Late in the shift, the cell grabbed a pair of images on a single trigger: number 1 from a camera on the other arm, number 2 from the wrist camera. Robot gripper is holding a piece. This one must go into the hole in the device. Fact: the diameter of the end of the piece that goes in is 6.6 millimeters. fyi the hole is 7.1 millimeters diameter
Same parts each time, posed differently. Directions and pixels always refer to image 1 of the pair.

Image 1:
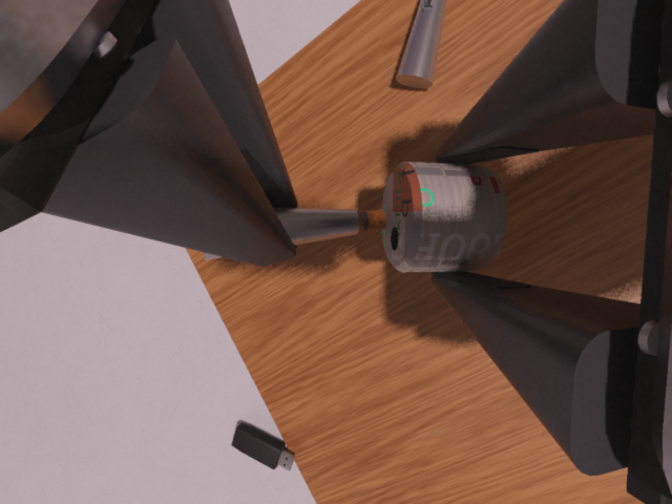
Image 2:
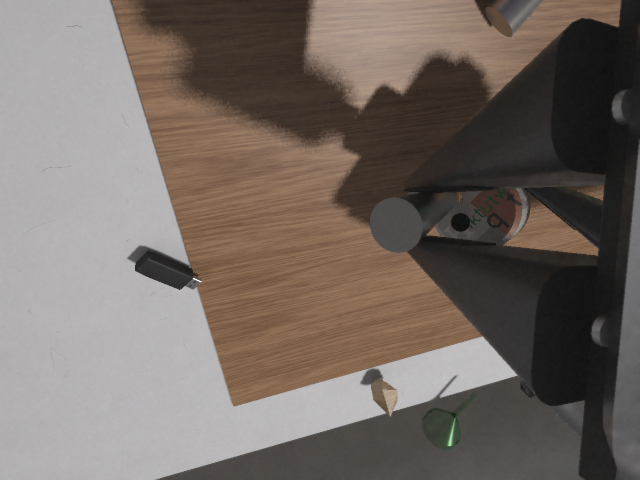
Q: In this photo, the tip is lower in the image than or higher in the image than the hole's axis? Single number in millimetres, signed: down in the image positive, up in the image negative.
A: -6.0

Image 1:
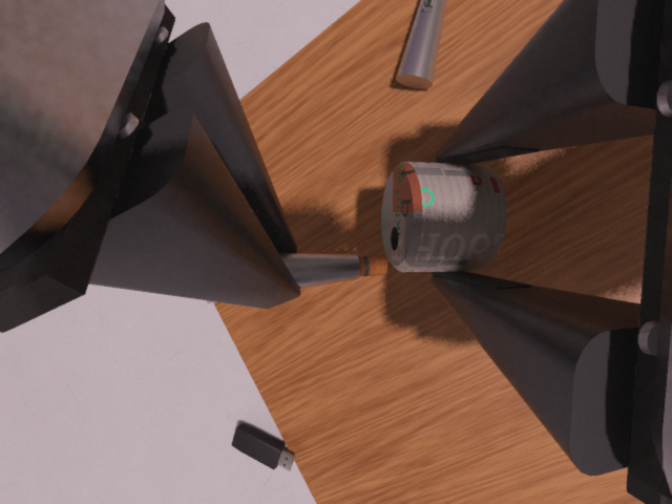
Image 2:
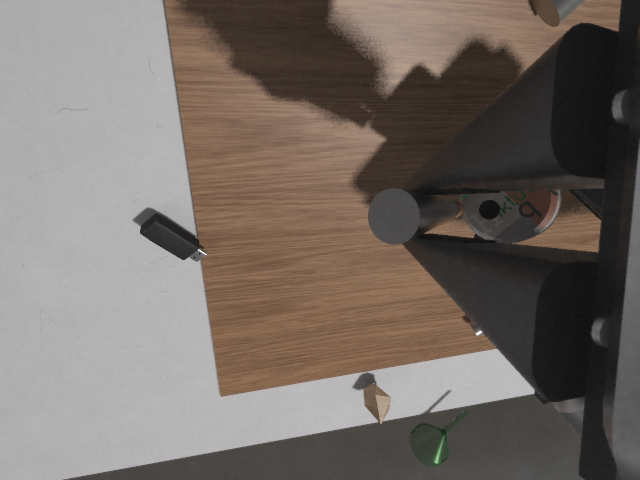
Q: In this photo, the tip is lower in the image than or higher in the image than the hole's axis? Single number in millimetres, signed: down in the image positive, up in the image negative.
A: 8.3

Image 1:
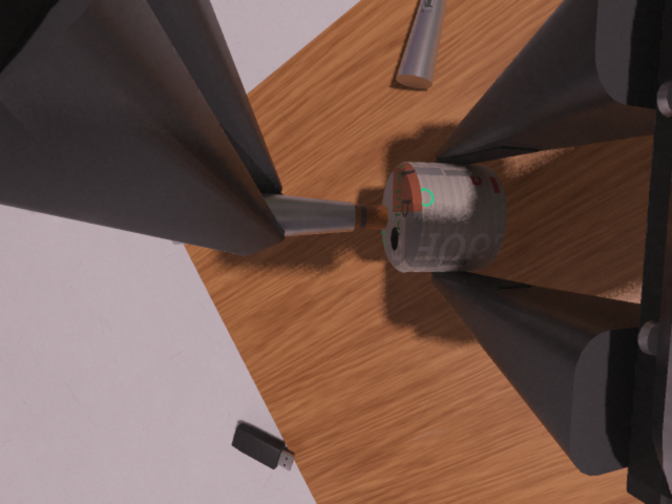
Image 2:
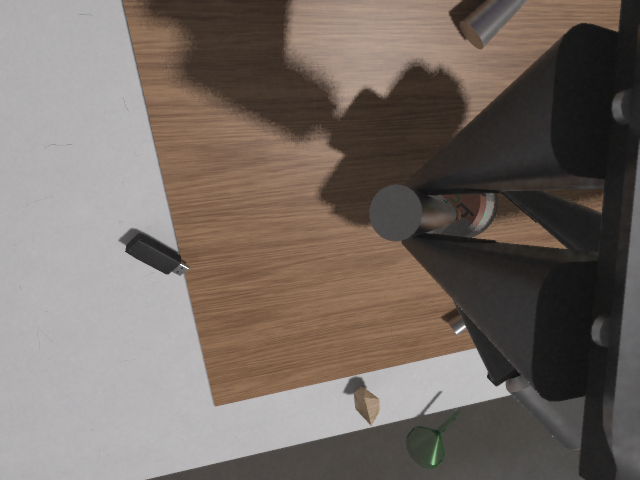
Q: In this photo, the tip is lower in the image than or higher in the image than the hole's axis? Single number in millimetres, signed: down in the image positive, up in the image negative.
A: -6.3

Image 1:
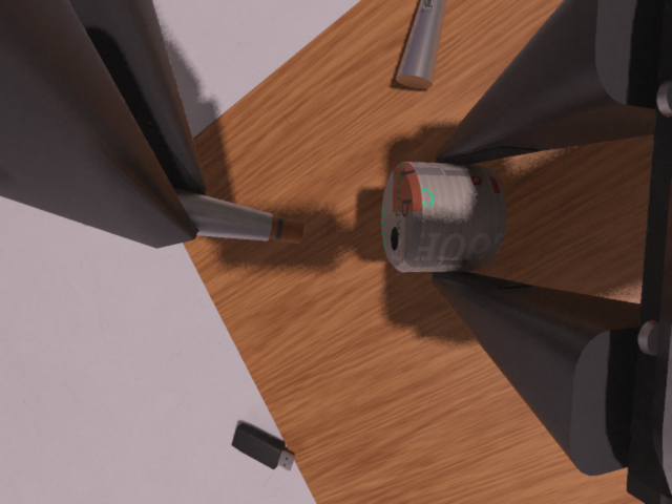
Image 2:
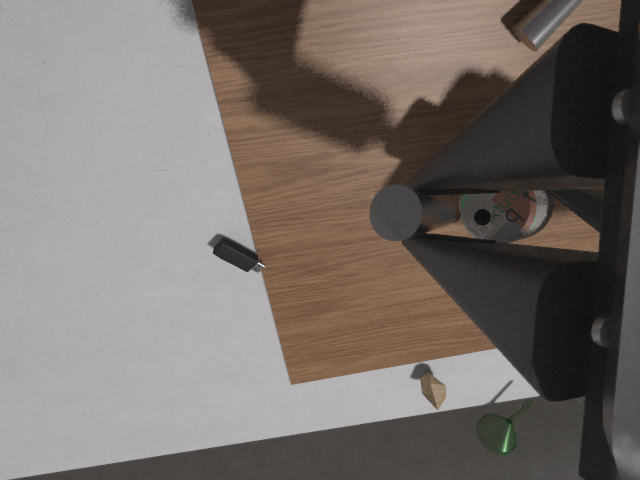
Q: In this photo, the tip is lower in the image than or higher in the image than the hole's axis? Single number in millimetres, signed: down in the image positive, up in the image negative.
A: -1.7
